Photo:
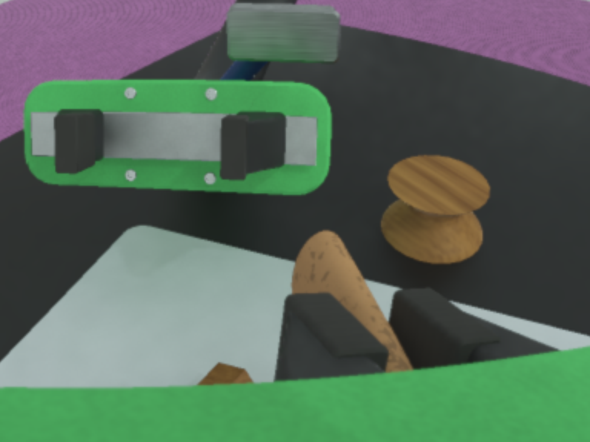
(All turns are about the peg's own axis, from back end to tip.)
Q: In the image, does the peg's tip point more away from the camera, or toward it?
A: away

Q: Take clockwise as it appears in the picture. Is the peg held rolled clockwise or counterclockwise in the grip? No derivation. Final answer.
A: counterclockwise
